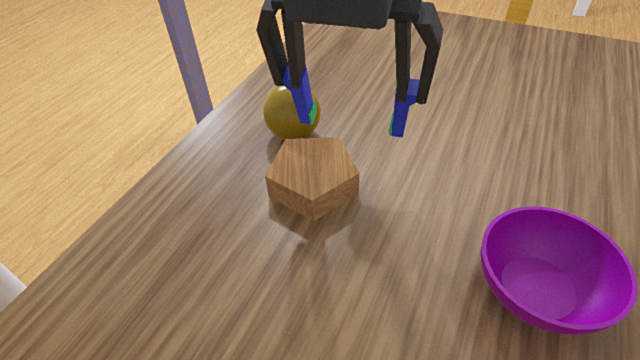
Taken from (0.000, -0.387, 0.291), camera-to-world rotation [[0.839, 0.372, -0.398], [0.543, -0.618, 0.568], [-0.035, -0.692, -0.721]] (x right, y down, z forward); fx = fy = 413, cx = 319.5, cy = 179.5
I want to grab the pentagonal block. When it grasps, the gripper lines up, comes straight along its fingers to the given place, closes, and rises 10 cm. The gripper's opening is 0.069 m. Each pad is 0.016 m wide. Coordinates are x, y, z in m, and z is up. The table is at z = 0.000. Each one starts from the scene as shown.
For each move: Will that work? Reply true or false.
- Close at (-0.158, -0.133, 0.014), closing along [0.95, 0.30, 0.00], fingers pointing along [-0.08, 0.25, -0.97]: false
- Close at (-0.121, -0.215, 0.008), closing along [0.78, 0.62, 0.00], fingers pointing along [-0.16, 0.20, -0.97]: false
